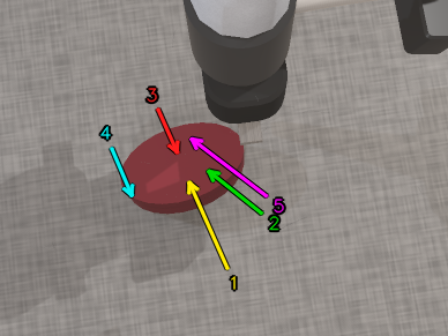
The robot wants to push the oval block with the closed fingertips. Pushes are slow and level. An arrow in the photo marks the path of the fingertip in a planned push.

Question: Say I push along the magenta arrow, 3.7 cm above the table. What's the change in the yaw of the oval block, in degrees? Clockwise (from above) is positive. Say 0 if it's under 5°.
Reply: -36
